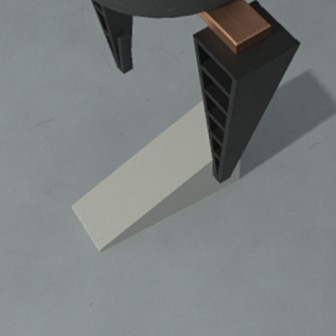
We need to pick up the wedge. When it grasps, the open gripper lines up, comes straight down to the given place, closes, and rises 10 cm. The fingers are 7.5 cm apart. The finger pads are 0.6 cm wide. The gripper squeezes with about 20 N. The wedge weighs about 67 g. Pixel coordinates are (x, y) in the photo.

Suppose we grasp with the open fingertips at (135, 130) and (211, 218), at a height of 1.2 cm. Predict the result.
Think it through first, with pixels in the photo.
Way in: clear.
The fingers overlap it by 1.8 cm from their tips.
Width at the pads: 3.3 cm
Once gripped, the pads press on it about 5° from head-on.
Weight: about 67 g
Center of mass: (175, 169), 0.2 cm horizontally from the middle of where it's gripped
The pads can hold that.
Answer: It's held firmly, and lifts cleanly.
